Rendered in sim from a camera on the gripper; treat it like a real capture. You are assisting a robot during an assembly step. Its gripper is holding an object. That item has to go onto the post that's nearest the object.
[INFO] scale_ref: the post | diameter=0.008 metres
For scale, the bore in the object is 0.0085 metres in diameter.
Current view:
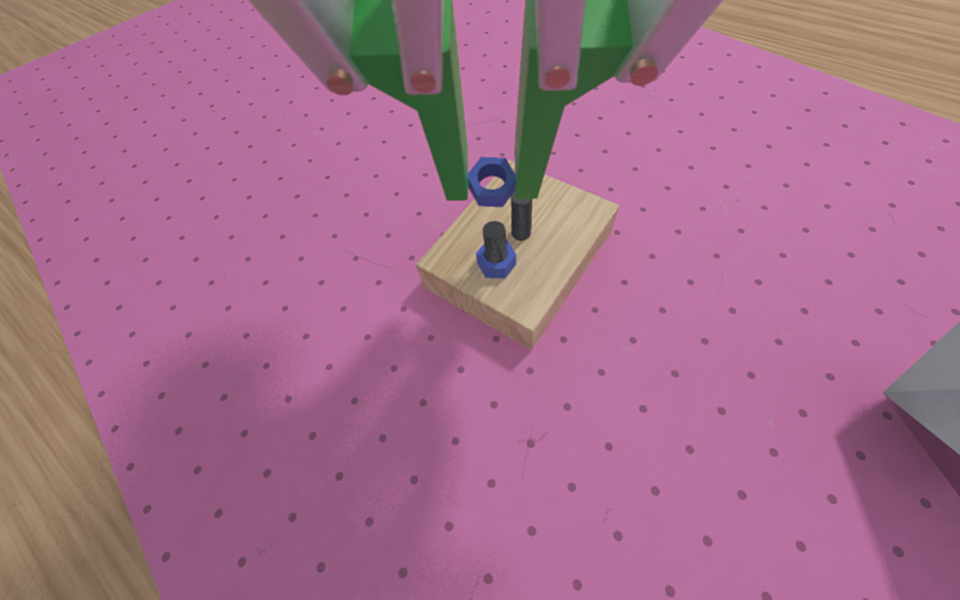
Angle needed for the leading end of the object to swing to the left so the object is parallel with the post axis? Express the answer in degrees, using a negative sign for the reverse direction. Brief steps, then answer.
Leading end at (492, 188)
10 mm back along its center line: (491, 169)
If it were straight, that would be at (490, 163)
The difference has a component of 1.2 px to the right
At about 3.53 px/mm, that's 1.2 / 3.53 = 0.3 mm
Its upper end leans asin(0.3 / 10) = 2° that way, so its leading end points to the left
Answer: -2
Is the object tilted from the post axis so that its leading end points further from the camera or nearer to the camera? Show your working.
If it were straight, the object would be seen about 45° from end-on
It's seen about 31° from end-on
Its upper end leans 45 - 31 = 14° nearer to the camera, so its leading end points further from the camera
Answer: further
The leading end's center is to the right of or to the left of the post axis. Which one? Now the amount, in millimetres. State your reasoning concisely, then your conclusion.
Leading end at (492, 188), post at (493, 229)
Gap along the axis ≈ 14.1 mm
Pushed straight on, it lands at (494, 219)
Its miss has a component of 1.1 px to the right
Scale that way ≈ 3.0 px/mm
Offset = 1.1 / 3.0 = 0.4 mm
Answer: 0.4 mm right
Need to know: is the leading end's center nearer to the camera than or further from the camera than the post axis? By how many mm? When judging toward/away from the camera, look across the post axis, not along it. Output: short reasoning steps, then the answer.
Leading end at (492, 188), post at (493, 229)
Gap along the axis ≈ 14.1 mm
Pushed straight on, it lands at (494, 219)
Its miss has a component of 9.7 px further from the camera
Scale that way ≈ 2.32 px/mm
Offset = 9.7 / 2.32 = 4.2 mm
Answer: 4.2 mm further
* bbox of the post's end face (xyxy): [482, 220, 505, 238]
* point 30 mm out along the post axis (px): (488, 156)
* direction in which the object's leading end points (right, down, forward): [0.04, 0.27, 0.96]
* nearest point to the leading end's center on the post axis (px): (491, 198)
